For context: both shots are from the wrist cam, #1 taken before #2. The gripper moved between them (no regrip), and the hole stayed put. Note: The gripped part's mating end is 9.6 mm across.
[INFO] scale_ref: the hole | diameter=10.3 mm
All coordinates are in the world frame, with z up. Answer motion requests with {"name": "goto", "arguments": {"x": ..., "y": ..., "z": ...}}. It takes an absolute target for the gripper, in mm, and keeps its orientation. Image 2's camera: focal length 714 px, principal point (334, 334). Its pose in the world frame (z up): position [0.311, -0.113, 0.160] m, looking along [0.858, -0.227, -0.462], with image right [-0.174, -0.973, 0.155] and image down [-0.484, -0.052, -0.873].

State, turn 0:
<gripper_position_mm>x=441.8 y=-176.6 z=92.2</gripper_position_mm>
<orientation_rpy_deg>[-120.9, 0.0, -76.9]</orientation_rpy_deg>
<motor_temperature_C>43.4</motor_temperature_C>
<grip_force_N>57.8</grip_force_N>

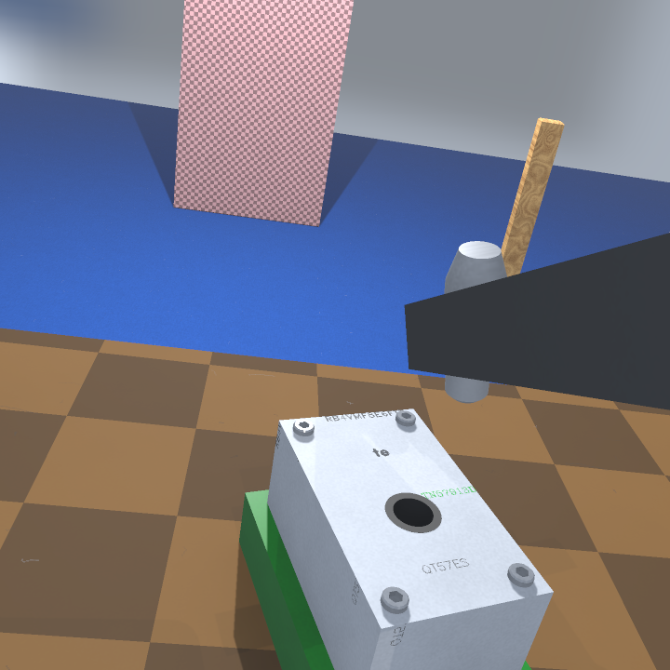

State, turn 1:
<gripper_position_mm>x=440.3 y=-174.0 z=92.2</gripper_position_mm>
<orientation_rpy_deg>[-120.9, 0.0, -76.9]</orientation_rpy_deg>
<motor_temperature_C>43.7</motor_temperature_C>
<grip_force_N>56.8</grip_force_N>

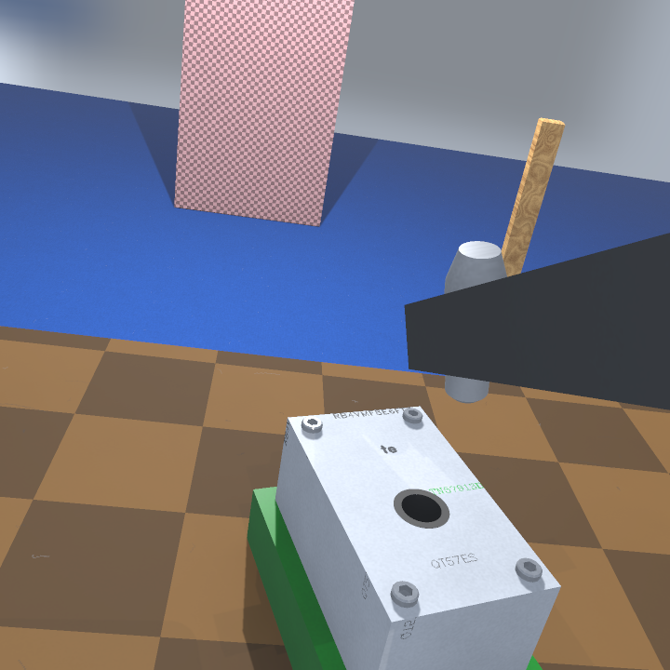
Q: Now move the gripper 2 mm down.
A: {"name": "goto", "arguments": {"x": 440.3, "y": -174.0, "z": 90.2}}
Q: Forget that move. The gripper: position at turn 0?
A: x=441.8 y=-176.6 z=92.2
